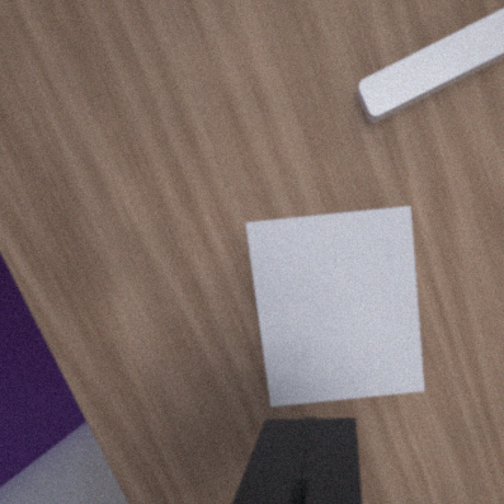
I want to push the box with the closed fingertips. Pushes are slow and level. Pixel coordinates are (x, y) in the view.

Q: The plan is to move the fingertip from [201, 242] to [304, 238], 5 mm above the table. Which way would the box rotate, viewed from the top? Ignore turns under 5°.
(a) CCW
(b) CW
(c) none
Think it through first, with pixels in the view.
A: In the view, it goes mostly right.
The center of mass is at [338, 306].
The push's line passes above the center of mass.
Pushing right, above the center of mass, turns it clockwise.
Answer: b
